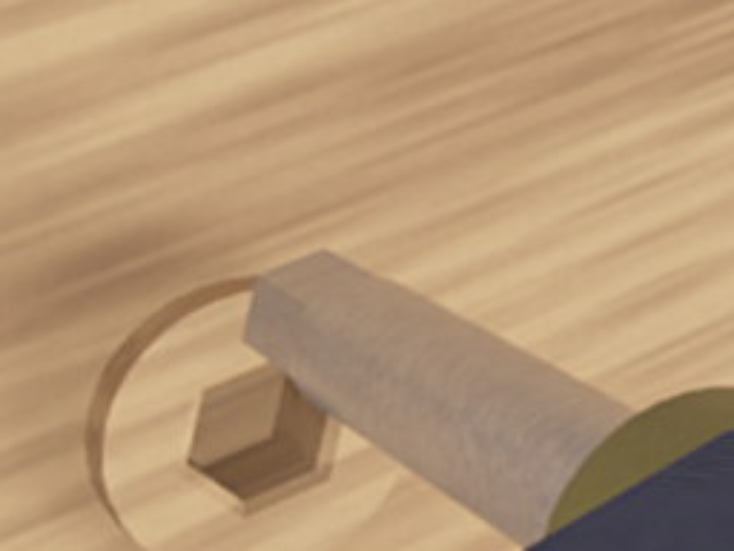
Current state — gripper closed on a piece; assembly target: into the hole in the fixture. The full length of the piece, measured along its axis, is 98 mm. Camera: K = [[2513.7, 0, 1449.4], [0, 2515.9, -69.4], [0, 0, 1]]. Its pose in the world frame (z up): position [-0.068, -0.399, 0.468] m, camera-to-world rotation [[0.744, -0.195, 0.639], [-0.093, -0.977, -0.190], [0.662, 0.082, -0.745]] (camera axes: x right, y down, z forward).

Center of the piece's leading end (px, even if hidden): (306, 311)
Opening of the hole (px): (263, 433)
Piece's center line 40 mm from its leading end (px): (569, 472)
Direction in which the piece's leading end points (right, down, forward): [-0.66, -0.08, 0.75]
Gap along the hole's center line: 4 mm
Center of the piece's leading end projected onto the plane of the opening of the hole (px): (287, 300)
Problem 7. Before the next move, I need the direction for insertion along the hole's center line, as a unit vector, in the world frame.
[0.00, 0.00, -1.00]
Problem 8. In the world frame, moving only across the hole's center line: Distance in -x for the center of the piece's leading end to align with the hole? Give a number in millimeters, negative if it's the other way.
3
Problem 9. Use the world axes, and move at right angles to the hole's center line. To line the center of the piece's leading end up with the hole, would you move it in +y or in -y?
-y
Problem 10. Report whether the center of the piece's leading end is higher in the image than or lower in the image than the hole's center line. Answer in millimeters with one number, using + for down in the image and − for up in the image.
-8
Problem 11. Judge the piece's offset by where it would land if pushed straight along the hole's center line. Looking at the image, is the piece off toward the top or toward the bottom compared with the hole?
It's off toward the top of the image.
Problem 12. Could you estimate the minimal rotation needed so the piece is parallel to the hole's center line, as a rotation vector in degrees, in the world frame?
[0, 0, 0]
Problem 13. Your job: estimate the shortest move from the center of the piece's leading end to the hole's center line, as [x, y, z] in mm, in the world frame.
[-2.7, -7.8, 0.0]
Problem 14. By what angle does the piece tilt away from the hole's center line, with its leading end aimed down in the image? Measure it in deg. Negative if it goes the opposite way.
-0.1
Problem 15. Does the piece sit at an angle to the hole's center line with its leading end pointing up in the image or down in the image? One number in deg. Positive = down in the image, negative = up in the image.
-0.1
